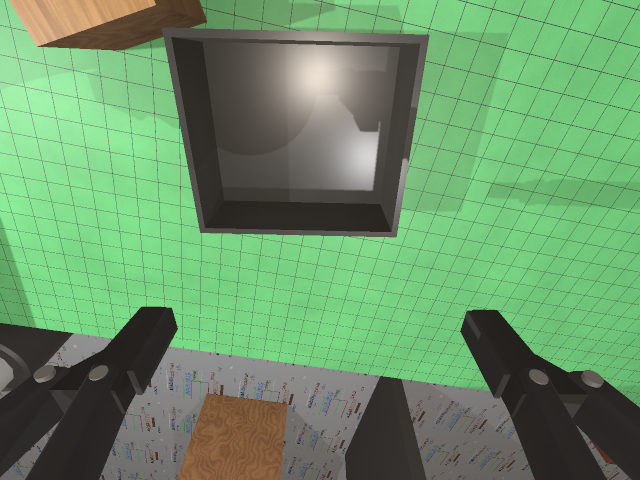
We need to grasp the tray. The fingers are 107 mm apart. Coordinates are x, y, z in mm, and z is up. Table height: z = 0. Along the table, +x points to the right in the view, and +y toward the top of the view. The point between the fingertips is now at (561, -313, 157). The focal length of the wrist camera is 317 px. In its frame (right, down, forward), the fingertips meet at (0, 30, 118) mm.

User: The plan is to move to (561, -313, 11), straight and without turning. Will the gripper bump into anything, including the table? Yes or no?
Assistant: Yes

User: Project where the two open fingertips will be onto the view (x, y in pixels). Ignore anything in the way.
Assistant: (251, 183) and (389, 185)

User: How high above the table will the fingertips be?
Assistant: 11 mm

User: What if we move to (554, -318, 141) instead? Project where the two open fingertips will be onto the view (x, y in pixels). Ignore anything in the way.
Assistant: (176, 300) and (428, 303)

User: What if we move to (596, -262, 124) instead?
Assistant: (271, 159) and (549, 162)

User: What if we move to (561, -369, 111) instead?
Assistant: (228, 333) and (410, 335)

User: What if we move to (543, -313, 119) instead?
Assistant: (170, 261) and (394, 263)
